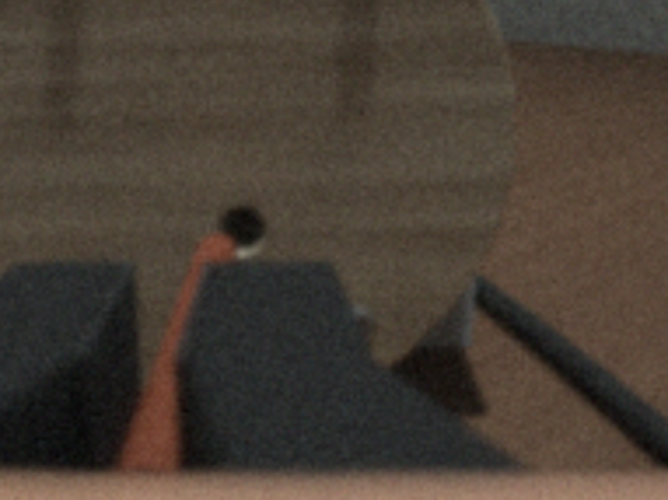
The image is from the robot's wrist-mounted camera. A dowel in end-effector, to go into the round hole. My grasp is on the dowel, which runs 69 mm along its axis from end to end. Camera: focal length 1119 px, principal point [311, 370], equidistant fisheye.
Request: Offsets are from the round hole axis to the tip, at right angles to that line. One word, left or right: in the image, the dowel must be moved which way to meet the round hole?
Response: right

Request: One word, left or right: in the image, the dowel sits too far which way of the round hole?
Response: left

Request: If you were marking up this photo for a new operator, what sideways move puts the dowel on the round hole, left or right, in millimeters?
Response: Right, 3 mm

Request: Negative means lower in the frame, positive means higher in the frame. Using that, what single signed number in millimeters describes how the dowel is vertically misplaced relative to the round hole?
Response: -2 mm

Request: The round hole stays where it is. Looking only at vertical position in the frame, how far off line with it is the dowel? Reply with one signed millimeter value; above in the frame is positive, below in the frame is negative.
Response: -2 mm

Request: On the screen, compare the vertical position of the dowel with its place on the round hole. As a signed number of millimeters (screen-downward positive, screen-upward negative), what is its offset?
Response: +2 mm
